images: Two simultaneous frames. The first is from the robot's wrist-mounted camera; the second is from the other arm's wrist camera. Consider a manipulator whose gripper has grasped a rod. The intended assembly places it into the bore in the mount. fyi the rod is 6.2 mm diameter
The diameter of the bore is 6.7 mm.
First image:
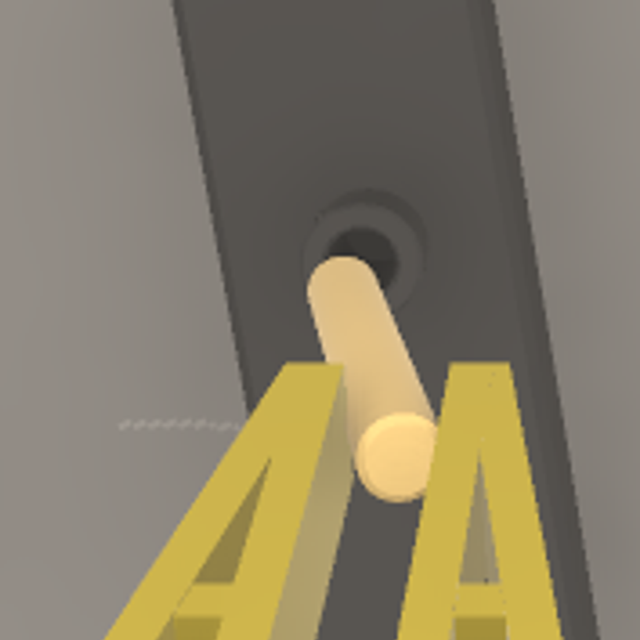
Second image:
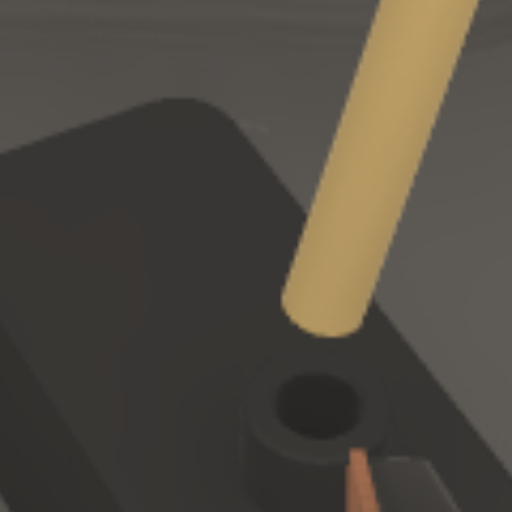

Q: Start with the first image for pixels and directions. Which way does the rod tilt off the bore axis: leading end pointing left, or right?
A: left
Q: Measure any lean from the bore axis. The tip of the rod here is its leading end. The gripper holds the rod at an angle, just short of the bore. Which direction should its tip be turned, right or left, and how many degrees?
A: Right, 11 degrees
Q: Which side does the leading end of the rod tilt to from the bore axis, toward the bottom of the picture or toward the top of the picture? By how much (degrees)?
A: up, 1 degree
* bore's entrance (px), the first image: (360, 264)
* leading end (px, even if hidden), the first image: (342, 288)
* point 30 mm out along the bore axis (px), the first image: (322, 341)
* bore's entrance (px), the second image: (318, 402)
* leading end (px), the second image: (320, 311)
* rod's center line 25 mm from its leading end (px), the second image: (410, 53)
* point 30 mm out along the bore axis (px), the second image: (347, 116)
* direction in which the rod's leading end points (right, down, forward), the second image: [-0.19, 0.72, 0.66]
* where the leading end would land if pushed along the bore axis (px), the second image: (311, 404)
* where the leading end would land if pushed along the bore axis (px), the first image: (354, 264)
